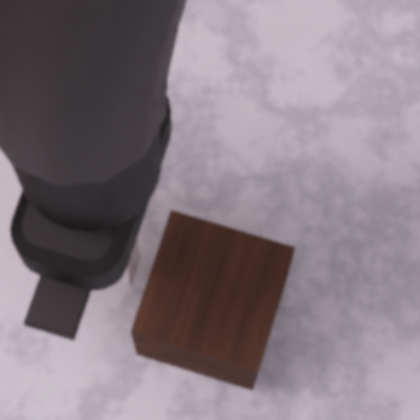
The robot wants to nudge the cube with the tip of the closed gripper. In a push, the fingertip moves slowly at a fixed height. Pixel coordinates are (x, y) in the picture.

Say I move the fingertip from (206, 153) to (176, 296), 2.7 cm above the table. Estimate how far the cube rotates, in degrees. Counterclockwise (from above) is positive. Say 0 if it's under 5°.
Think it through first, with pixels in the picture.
In the picture, it goes mostly down.
The center of mass is at (213, 302).
The push's line passes left of the center of mass.
Pushing down, left of the center of mass, turns it counterclockwise.
Answer: 23
